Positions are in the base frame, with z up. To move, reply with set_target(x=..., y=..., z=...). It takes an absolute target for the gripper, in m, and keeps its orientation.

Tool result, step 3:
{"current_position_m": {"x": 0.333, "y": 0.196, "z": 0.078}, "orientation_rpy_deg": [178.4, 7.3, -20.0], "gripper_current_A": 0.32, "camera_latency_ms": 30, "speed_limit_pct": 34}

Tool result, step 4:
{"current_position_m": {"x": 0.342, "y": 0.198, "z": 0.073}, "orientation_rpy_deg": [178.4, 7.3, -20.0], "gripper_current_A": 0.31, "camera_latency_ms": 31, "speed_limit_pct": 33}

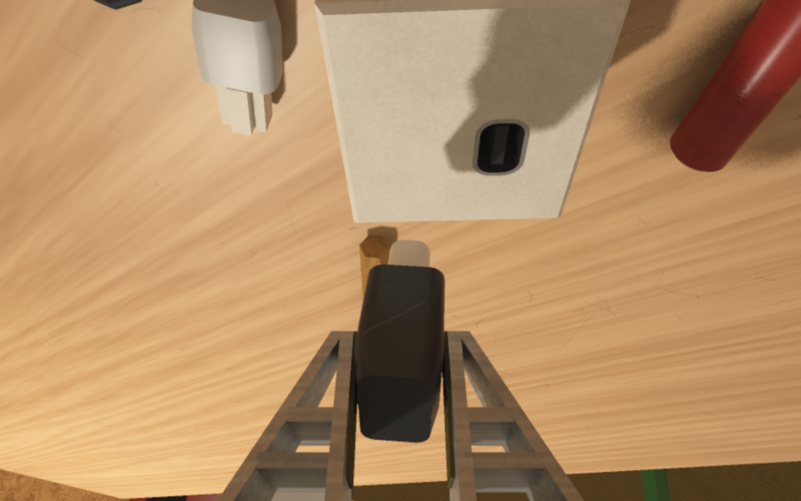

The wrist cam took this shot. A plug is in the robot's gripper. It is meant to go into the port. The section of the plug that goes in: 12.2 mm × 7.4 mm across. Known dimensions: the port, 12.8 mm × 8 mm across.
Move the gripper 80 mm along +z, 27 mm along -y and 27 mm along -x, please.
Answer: set_target(x=0.315, y=0.171, z=0.153)
